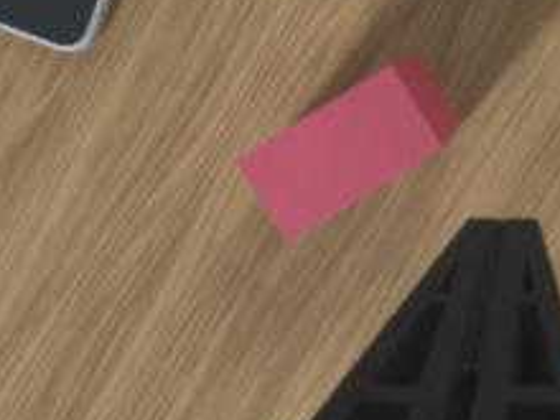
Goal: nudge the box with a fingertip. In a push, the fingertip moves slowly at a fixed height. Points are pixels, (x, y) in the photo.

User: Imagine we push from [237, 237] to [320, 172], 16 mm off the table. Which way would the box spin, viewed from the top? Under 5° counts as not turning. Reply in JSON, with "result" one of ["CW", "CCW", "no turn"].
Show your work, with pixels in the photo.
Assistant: In the photo, it goes mostly right.
The center of mass is at [357, 141]. Projected to the push's height, it's at [364, 136].
The push's line passes through the center of mass.
Pushing right, through the center of mass, slides it with almost no turn.
Answer: {"result": "no turn"}
